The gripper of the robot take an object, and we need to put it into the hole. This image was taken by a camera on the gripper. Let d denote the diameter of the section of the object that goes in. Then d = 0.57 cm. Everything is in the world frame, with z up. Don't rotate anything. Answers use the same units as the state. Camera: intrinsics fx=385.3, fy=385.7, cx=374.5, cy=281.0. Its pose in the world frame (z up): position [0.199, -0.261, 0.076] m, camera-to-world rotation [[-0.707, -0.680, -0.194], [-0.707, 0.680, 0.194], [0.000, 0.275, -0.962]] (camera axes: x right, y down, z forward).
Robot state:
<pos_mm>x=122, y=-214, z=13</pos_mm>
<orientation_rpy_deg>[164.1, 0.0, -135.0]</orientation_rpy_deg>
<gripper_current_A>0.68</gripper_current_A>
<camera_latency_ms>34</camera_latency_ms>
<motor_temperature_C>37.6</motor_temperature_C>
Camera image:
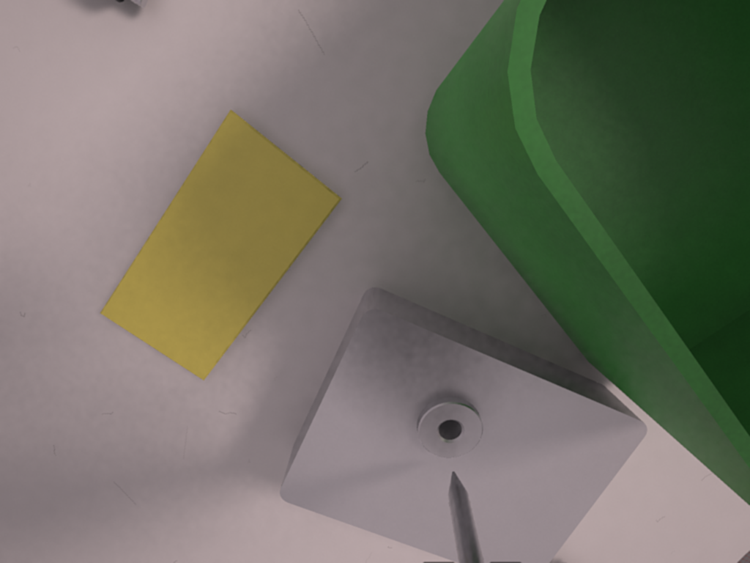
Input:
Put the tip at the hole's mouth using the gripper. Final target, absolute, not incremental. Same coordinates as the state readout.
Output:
x=130, y=-221, z=9
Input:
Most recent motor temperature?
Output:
37.6 C
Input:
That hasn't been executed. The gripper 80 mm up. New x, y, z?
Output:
x=122, y=-214, z=93
